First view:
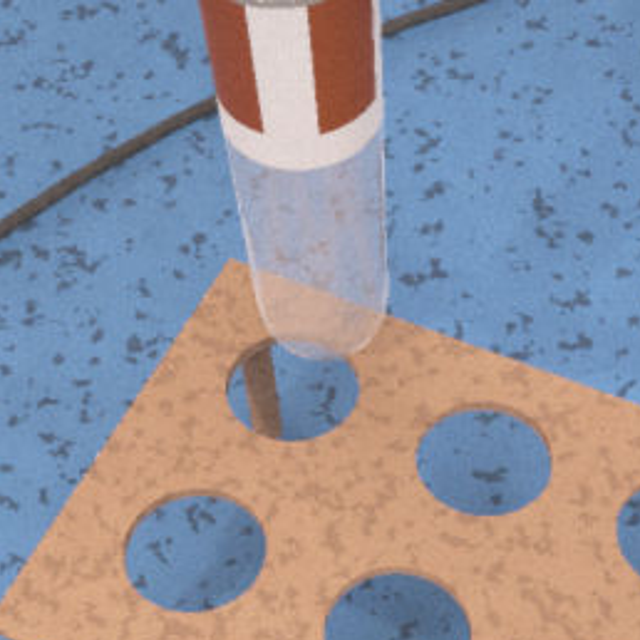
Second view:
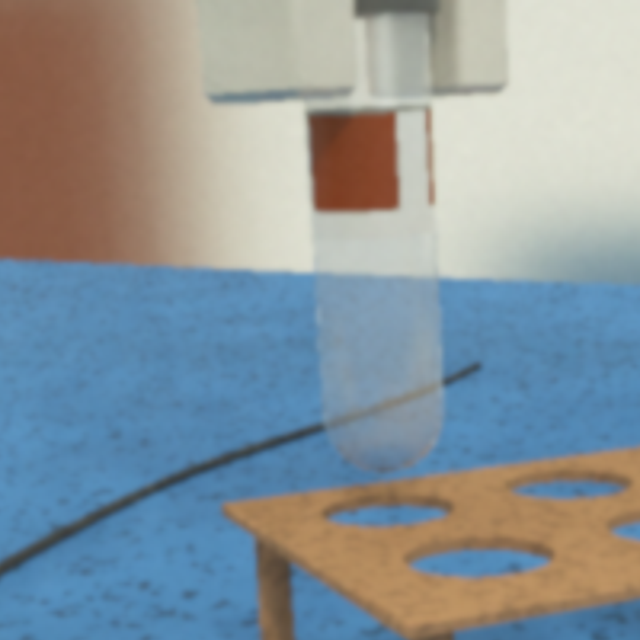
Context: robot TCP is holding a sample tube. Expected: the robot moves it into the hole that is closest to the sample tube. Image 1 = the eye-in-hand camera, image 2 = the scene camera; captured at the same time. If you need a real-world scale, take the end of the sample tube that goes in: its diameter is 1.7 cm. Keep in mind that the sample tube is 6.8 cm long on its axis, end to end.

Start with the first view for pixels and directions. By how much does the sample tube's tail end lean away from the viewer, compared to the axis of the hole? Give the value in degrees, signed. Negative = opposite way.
-1
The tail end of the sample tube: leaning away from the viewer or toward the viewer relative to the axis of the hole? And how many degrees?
Toward, 1°
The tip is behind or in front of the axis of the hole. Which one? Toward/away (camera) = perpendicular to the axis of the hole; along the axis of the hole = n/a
Behind
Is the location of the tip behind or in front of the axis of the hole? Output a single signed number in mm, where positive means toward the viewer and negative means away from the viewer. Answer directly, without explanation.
-4
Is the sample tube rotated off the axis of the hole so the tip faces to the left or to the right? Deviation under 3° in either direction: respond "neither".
neither
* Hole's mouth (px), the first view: [292, 385]
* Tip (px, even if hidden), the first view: [327, 337]
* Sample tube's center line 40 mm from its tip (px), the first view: [294, 46]
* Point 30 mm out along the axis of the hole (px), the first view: [270, 199]
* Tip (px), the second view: [386, 469]
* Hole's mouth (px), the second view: [388, 509]
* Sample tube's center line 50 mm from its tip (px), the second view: [367, 107]
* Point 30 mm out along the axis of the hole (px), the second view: [378, 293]
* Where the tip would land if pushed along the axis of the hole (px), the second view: [387, 498]
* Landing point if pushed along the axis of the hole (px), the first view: [328, 359]
